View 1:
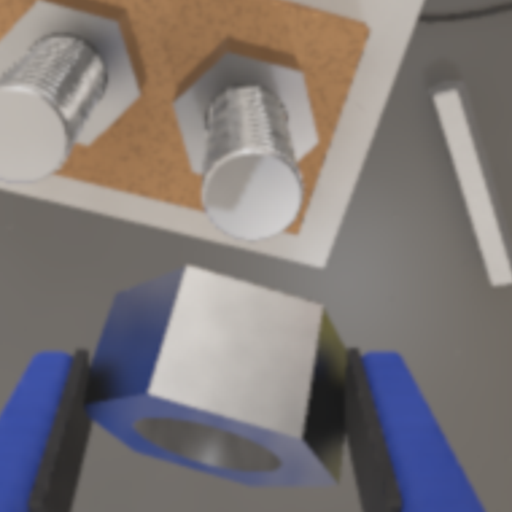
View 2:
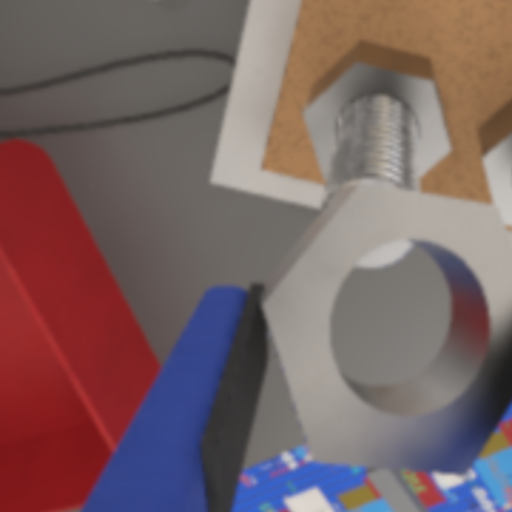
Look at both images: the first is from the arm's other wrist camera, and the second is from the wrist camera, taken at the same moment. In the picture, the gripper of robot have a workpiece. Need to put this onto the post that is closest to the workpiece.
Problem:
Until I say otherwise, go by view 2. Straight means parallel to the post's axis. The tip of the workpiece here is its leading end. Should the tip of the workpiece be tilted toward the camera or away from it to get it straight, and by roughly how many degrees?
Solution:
Toward the camera, 33°
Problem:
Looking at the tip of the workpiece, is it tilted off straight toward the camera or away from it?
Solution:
Away
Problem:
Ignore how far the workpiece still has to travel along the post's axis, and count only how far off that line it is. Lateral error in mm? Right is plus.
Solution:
4.0 mm
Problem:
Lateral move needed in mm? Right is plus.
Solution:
-4.0 mm
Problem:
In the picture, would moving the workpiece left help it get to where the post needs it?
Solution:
Yes
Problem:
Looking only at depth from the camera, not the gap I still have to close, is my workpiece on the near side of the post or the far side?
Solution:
It's on the near side.
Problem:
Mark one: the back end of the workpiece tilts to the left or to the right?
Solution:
right
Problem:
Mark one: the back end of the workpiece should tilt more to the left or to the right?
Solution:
left
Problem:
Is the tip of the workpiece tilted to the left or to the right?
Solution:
The tip is tilted to the left.
